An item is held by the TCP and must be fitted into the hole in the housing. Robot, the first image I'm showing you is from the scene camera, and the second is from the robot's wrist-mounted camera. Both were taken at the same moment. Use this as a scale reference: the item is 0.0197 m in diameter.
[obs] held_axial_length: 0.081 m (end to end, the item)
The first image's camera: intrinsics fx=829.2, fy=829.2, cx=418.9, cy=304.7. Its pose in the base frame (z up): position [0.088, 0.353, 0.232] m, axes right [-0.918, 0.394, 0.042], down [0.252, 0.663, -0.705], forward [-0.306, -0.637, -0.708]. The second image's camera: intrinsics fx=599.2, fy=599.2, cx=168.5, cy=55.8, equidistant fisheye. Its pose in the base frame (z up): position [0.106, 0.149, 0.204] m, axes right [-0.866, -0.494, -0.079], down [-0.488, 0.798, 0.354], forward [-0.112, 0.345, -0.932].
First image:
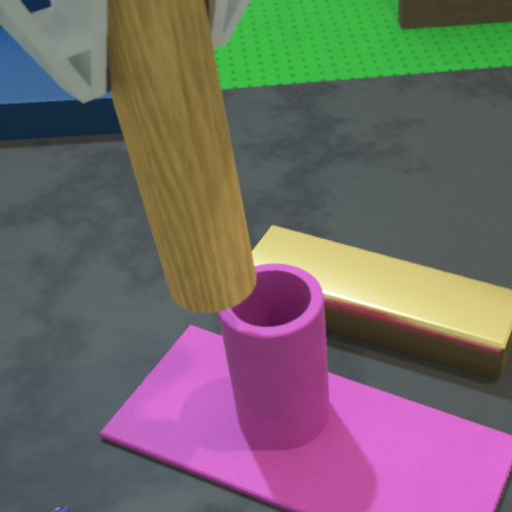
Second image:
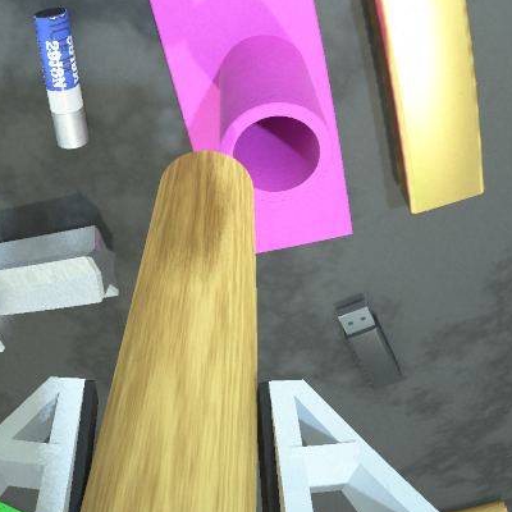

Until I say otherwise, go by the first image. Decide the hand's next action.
Tilt the item's back end 2° right, pivoting on its tip. Shift the item 13 mm right and 10 mm away from the camera. Then slide it straight in.
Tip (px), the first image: (214, 286)
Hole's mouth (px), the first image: (270, 297)
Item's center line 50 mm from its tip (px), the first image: (168, 95)
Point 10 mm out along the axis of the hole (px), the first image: (267, 268)
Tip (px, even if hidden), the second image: (206, 188)
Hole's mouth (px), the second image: (276, 155)
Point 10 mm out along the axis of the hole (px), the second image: (280, 178)
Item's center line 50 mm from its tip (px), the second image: (187, 369)
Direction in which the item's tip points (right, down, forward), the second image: [0.11, -0.33, 0.94]
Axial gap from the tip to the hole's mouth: 16 mm
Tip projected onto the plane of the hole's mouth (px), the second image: (208, 151)
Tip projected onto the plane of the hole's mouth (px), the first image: (222, 332)
